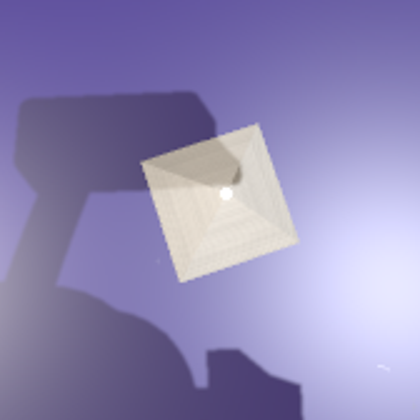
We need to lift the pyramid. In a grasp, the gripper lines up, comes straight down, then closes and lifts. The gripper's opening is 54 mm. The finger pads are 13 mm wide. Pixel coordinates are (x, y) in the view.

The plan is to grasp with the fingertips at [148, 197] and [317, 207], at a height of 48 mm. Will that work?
No
